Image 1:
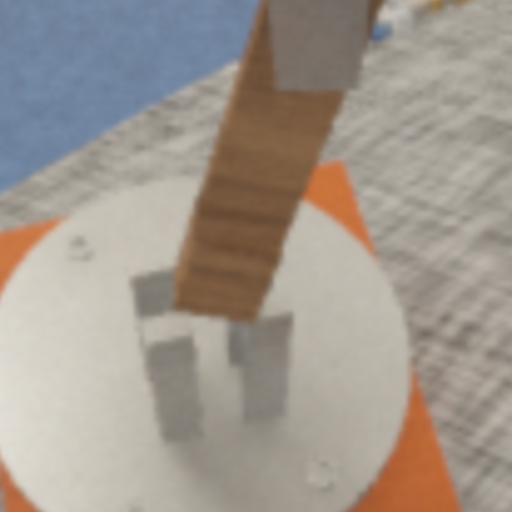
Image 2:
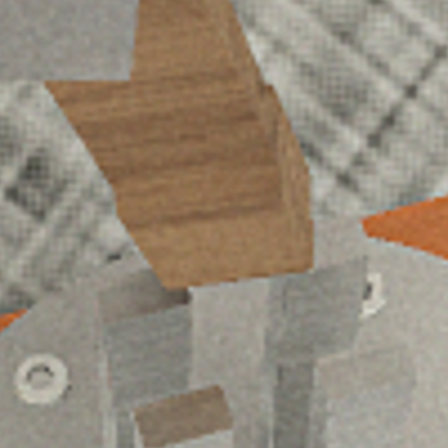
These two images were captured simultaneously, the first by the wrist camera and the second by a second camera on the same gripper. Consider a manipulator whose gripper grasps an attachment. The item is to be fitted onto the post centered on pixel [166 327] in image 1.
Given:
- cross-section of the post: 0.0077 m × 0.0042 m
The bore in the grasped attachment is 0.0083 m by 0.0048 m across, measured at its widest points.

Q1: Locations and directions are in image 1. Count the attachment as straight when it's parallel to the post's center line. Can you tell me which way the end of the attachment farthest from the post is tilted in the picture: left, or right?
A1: Right

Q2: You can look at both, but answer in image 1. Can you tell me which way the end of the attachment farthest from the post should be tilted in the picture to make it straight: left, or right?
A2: Left

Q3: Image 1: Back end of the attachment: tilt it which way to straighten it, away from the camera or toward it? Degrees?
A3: Toward the camera, 7°

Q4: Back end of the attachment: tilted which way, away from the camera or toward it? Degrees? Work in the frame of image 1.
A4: Away from the camera, 7°

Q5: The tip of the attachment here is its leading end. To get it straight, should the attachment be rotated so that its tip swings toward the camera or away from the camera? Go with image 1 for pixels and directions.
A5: Away from the camera

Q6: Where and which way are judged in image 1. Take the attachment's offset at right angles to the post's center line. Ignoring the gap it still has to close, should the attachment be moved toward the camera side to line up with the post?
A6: Yes

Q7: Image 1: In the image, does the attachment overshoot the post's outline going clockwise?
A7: Yes.

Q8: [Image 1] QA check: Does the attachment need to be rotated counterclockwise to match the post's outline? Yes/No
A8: Yes

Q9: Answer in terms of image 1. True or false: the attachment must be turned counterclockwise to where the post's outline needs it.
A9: True

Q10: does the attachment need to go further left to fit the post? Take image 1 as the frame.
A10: yes

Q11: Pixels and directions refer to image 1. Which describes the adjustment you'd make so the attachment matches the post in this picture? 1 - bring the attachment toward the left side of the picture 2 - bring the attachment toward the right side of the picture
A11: 1
